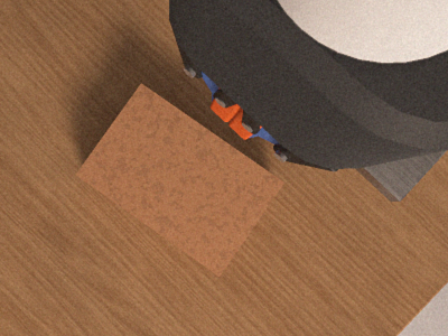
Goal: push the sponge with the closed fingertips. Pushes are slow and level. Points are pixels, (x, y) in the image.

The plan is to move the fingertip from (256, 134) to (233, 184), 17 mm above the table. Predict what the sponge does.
It slides, and turns clockwise by about 20° (seen from above).
